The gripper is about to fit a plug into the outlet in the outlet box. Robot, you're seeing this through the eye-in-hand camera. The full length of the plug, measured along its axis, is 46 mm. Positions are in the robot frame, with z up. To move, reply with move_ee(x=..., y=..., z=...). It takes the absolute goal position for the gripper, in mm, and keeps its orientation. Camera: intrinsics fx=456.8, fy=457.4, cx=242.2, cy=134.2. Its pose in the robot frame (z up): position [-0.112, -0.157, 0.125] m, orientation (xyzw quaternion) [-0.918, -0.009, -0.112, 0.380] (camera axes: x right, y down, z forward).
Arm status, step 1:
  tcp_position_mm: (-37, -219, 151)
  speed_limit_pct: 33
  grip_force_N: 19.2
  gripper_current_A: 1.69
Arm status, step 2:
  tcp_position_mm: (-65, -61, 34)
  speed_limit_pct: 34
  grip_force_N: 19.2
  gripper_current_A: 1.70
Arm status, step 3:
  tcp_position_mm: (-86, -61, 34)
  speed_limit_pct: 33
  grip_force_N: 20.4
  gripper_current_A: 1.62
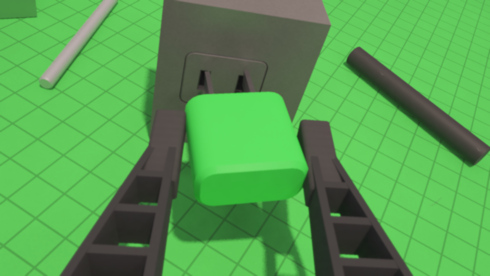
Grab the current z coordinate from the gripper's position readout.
34

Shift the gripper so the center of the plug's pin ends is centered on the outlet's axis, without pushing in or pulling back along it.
move_ee(x=-86, y=-61, z=30)

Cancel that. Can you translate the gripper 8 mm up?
move_ee(x=-86, y=-61, z=42)
